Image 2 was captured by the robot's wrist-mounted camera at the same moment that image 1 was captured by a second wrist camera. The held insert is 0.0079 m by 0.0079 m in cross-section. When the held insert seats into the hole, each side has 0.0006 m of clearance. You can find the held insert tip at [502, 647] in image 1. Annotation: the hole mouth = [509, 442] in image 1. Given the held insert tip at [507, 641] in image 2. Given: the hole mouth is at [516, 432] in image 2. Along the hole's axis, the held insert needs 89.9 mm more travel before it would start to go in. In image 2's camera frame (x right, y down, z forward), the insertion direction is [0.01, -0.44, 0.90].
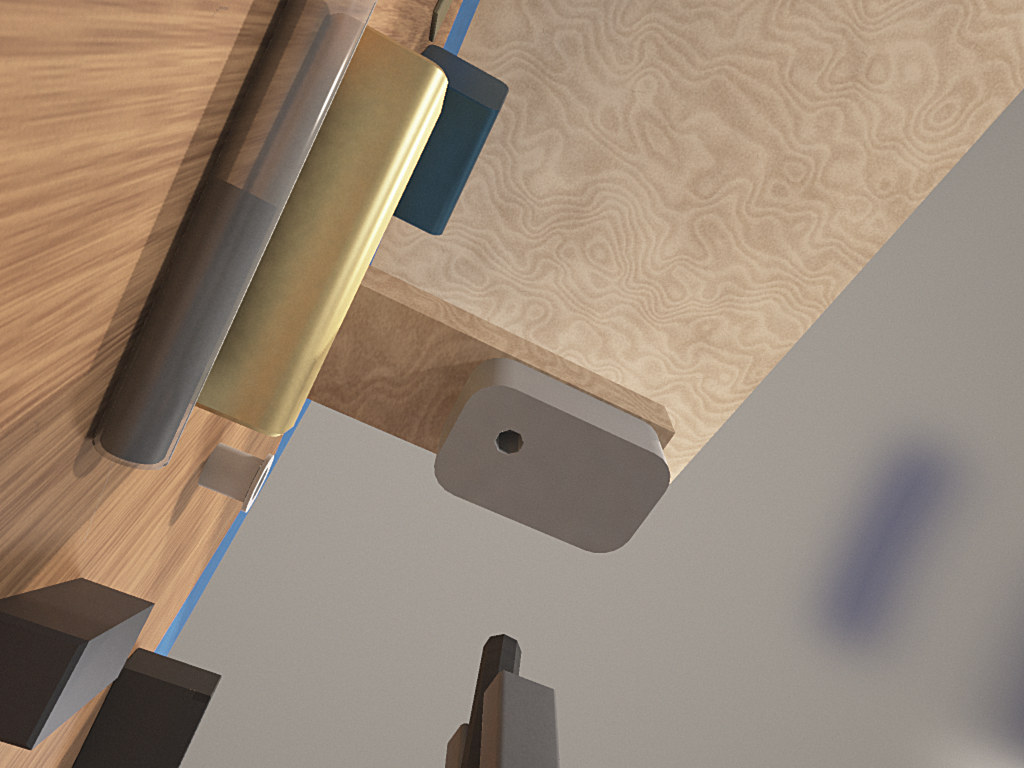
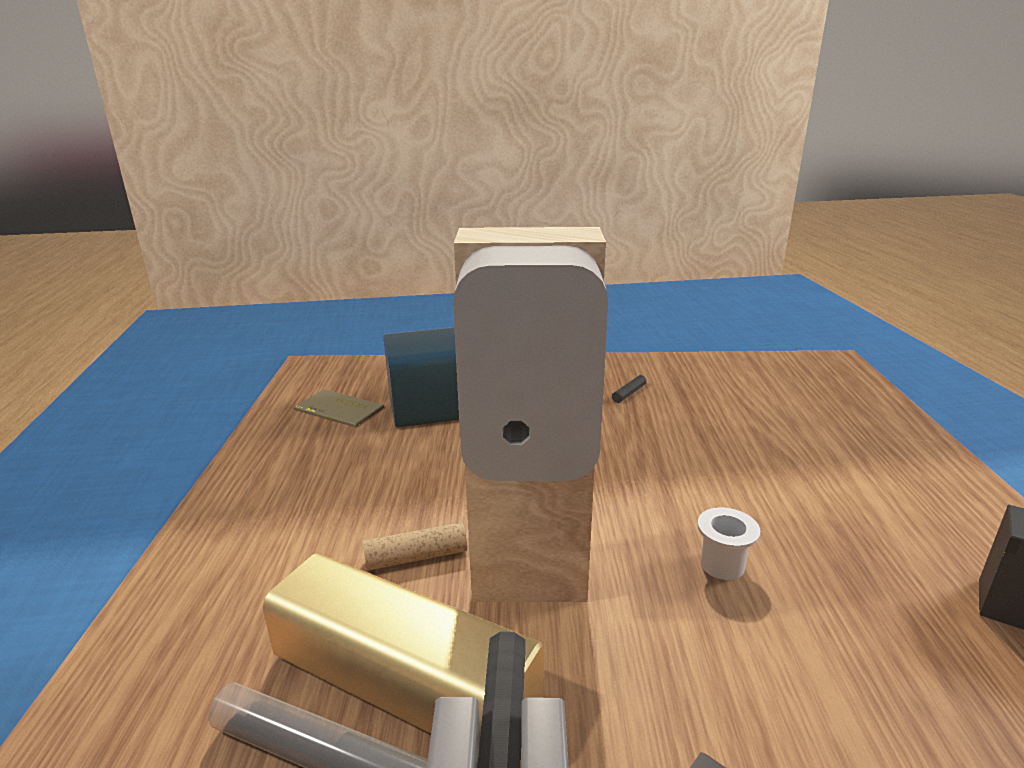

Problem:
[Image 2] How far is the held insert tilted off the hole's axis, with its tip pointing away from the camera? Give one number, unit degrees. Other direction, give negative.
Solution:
-7
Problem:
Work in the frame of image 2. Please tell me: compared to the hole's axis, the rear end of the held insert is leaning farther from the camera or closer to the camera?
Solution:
farther
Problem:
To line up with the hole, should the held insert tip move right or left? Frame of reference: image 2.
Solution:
right
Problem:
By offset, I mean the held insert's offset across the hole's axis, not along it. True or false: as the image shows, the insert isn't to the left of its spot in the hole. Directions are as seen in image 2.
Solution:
False
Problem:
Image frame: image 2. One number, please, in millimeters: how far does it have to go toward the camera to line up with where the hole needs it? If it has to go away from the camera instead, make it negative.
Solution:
+1 mm
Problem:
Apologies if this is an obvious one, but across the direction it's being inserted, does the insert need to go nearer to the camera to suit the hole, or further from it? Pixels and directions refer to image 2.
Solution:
nearer
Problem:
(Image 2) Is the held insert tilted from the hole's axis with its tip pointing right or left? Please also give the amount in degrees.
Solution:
2° right
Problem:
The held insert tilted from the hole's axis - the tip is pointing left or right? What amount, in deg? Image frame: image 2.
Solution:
2° right
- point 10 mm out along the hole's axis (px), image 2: [516, 448]
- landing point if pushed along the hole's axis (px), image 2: [512, 434]
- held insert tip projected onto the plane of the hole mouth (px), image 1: [509, 438]
